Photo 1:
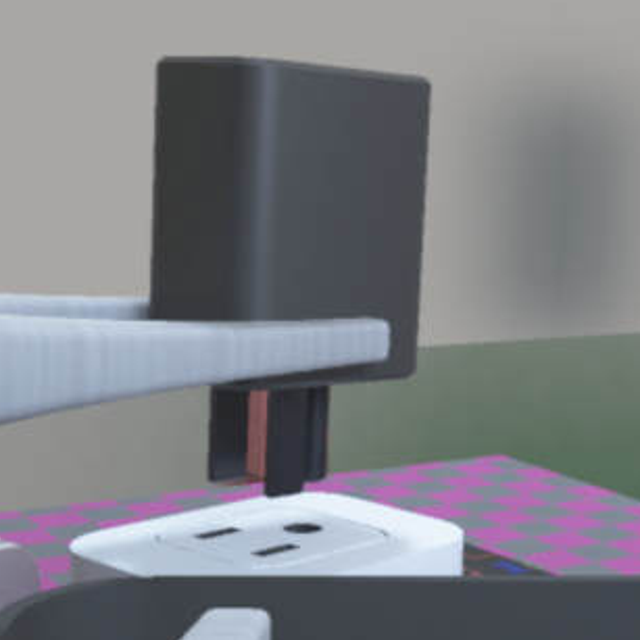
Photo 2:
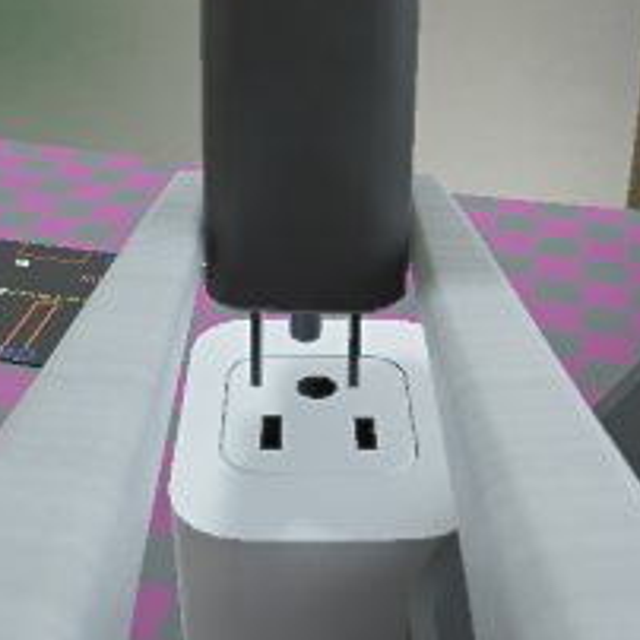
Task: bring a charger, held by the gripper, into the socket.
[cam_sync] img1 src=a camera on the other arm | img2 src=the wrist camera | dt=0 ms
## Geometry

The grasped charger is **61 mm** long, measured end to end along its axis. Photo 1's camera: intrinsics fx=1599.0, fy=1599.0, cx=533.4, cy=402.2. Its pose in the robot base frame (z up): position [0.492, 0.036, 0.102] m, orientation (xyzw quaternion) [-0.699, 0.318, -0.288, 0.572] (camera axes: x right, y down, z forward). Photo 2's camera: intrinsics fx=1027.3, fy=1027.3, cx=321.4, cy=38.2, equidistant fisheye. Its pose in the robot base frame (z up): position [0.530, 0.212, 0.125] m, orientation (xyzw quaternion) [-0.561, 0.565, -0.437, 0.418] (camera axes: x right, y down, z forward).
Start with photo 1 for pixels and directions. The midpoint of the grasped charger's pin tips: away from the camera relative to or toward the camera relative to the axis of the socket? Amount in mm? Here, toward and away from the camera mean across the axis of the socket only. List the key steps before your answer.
Photo 1: bottom at [281, 484], socket at [273, 535]
Photo 2: bottom at [305, 357], socket at [317, 410]
Let g be the gap along the axis, d the offset away from photo 1's camera, and s the offset to the right in photo 1
s ≈ 1.1 mm
In photo 1 it looks 7.5 mm out along the axis: 0.97 g + 0.26 d = 7.5
In photo 2 it looks -1.9 mm across the axis (right is positive): -0.76 d + 0.65 s = -1.9
Solving: g = 6.8 mm, d = 3.4 mm
Answer: away, 3.4 mm
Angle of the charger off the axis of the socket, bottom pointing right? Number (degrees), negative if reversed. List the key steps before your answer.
Bottom at [281, 484]
50 mm back along its center line: [294, 146]
If it were straight, that would be at [284, 146]
The difference has a component of 10.3 px right
At about 7.01 px/mm, that's 10.3 / 7.01 = 1.5 mm
Its rear end leans asin(1.5 / 50) = 2° that way, so its bottom points left
Answer: -2
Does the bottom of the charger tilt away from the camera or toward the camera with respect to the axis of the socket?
toward
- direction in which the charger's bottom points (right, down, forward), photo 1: [-0.06, 0.99, 0.15]
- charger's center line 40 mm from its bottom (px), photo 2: [308, 80]
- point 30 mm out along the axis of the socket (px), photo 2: [321, 218]
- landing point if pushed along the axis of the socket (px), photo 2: [304, 397]
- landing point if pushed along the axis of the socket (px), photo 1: [280, 529]
